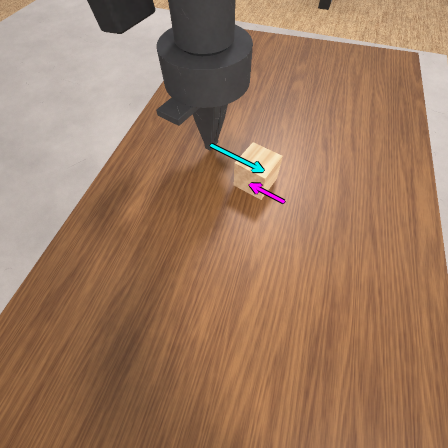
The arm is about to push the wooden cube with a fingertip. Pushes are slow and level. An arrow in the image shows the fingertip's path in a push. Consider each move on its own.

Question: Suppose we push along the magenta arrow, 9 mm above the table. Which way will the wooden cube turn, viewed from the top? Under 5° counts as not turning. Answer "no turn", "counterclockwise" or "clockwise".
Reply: clockwise

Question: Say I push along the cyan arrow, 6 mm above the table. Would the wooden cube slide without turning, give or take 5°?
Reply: No
